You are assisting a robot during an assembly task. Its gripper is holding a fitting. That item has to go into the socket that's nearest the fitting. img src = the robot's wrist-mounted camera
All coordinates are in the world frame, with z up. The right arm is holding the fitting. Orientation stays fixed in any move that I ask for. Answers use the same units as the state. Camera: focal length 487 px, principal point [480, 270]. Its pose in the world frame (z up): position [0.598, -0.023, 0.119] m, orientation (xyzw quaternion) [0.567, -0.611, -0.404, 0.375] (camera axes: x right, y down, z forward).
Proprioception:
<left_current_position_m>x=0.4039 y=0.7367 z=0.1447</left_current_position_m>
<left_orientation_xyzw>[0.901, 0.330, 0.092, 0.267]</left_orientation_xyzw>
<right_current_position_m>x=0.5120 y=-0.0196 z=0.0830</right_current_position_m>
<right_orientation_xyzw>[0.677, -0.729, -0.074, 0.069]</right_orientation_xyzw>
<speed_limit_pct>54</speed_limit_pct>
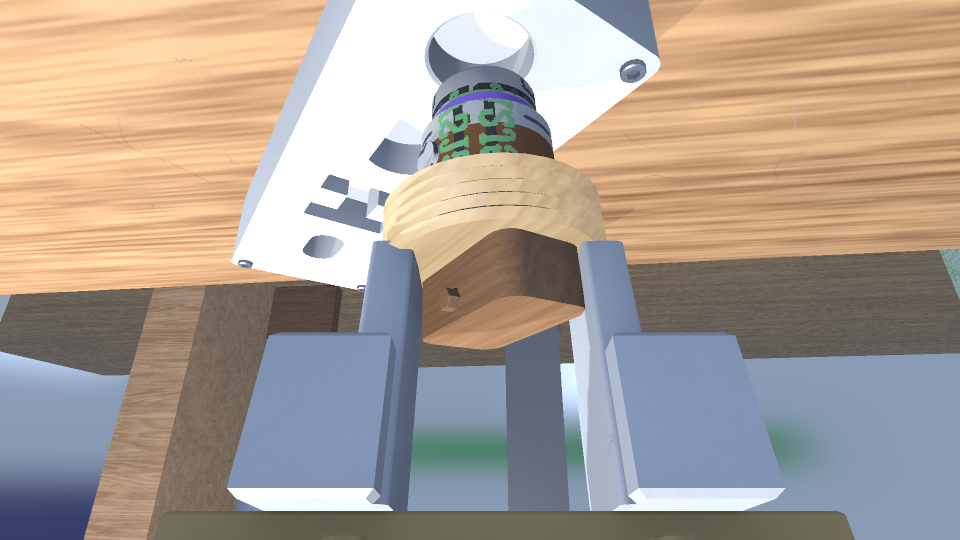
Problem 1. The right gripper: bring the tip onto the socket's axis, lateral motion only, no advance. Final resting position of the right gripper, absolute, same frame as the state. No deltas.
x=0.5159 y=-0.0194 z=0.0830
